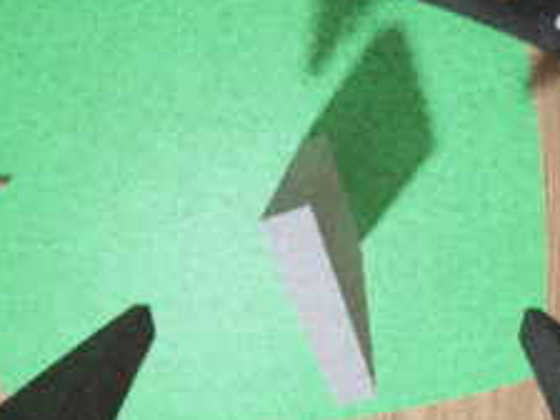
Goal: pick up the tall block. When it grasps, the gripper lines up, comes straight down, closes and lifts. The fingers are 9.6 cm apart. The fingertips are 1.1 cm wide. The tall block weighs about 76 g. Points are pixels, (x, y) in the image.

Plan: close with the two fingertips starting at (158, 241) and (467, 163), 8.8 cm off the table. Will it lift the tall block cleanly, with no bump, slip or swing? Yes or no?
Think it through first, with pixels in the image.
Way in: clear.
The fingers overlap it by 2.4 cm from their tips.
Width at the pads: 1.2 cm
Once gripped, the pads press on it head-on.
Weight: about 76 g
Center of mass: (329, 237), 2.7 cm horizontally from the middle of where it's gripped
The pads can hold that.
Answer: Yes
